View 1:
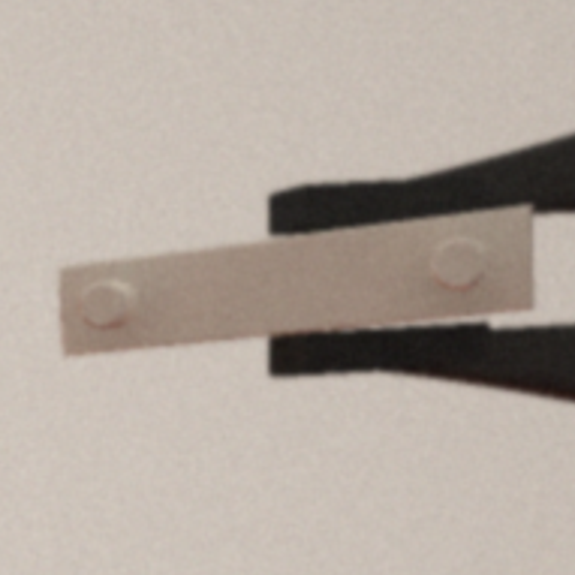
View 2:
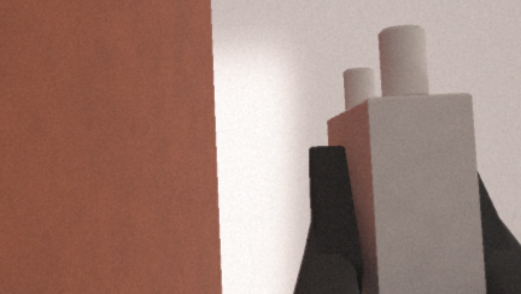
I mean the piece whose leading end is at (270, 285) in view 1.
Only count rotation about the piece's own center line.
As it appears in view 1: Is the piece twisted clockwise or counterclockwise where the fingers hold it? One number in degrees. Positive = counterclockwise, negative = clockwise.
2
